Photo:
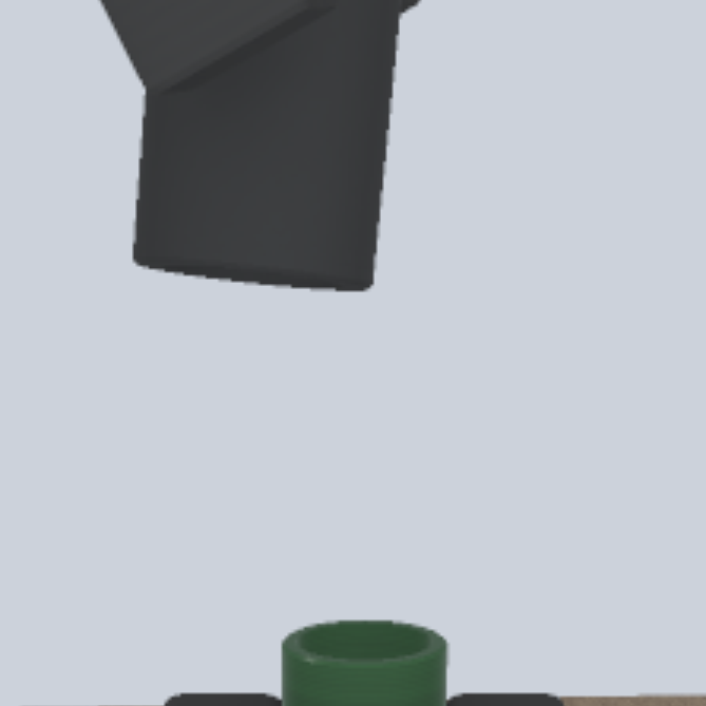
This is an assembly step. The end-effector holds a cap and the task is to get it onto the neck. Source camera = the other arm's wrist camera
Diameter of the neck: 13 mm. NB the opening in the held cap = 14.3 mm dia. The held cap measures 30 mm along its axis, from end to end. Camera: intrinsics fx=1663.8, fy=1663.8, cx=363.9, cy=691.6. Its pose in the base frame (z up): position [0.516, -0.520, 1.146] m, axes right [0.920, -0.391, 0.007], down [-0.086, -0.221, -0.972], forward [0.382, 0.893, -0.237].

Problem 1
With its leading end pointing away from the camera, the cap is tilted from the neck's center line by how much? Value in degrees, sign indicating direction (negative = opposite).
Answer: -7

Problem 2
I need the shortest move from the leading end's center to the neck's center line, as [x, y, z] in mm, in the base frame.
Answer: [5.1, -10.0, -0.4]

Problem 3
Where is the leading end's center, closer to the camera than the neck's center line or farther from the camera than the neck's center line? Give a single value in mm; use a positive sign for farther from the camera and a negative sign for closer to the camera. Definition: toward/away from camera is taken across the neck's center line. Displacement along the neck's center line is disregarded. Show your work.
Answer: Leading end at (253,277), neck at (364,640)
Gap along the axis ≈ 27.3 mm
Pushed straight on, it lands at (259,617)
Its miss has a component of 24.6 px farther from the camera
Scale that way ≈ 3.3 px/mm
Offset = 24.6 / 3.3 = 7.5 mm
So: 7.5

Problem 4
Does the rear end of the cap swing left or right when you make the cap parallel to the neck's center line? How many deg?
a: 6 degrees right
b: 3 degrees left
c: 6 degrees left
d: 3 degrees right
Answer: c

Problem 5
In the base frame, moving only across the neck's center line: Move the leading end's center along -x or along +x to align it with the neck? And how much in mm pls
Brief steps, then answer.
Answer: Move right ≈ 8.4 mm, along [0.93, -0.36, 0.01]
Move farther from the camera ≈ -7.5 mm, along [0.36, 0.93, 0.07]
x: 8.4 × 0.93 + -7.5 × 0.36 = 5.1 mm
So: 5.1 mm +x

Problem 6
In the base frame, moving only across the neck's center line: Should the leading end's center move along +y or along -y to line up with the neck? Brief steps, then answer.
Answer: Move right ≈ 8.4 mm, along [0.93, -0.36, 0.01]
Move farther from the camera ≈ -7.5 mm, along [0.36, 0.93, 0.07]
y: 8.4 × -0.36 + -7.5 × 0.93 = -10.0 mm
So: -y

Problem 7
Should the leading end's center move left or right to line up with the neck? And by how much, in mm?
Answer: 8.4 mm right

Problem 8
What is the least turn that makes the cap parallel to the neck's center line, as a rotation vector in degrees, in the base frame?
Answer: [4, -8, 0]

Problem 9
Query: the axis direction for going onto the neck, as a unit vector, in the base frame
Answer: [0.03, 0.06, -1.00]

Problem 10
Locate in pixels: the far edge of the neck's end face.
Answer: (361,619)

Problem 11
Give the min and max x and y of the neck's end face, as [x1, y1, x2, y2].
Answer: [281, 619, 447, 664]

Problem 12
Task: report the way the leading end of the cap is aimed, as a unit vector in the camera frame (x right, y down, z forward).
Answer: [-0.10, 0.98, 0.18]

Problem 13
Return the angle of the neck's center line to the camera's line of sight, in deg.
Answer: 74

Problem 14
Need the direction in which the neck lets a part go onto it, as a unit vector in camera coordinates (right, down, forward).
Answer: [0.00, 0.95, 0.30]
